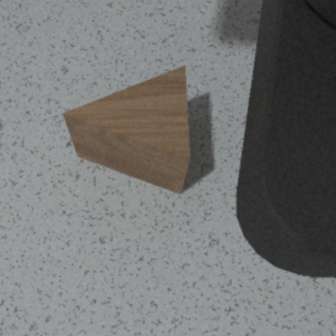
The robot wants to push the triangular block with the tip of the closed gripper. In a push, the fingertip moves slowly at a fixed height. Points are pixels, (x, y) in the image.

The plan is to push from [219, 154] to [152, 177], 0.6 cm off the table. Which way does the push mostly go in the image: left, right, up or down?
left

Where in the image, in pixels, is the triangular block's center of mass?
[145, 135]

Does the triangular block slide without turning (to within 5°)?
No.
